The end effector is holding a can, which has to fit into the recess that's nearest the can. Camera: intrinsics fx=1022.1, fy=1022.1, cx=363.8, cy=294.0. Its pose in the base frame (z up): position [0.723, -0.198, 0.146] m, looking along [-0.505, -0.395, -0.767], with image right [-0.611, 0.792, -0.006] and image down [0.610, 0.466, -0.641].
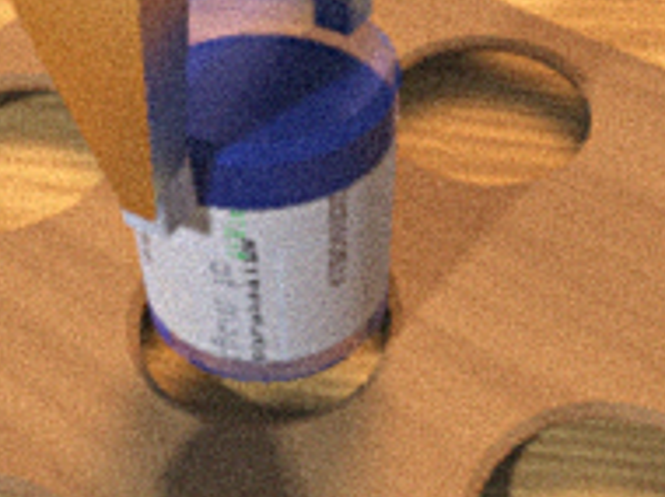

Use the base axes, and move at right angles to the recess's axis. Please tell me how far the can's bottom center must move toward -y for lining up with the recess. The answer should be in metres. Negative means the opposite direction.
0.001
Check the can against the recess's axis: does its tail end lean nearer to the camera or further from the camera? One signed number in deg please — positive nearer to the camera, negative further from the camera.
-1
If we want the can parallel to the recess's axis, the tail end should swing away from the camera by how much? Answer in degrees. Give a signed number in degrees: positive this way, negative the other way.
-1
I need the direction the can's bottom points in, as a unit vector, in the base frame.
[0.04, 0.00, -1.00]
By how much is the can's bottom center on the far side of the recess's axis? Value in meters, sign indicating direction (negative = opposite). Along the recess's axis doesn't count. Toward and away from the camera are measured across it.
-0.001
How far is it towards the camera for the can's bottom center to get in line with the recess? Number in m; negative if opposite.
-0.001
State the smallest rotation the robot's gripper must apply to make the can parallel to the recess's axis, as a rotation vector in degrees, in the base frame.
[0, 2, 0]
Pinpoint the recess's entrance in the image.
(265, 312)
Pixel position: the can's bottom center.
(270, 294)
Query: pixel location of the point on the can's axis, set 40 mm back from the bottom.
(257, 112)
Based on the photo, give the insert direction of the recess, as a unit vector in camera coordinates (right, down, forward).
[0.01, 0.64, 0.77]
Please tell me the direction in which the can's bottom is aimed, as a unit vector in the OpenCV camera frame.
[-0.02, 0.66, 0.75]
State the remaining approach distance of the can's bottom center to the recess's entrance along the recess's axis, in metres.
0.006 m
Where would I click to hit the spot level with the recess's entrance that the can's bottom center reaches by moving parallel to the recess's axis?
(272, 314)
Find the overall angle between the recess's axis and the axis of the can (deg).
2°
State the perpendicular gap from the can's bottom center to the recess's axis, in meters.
0.001 m
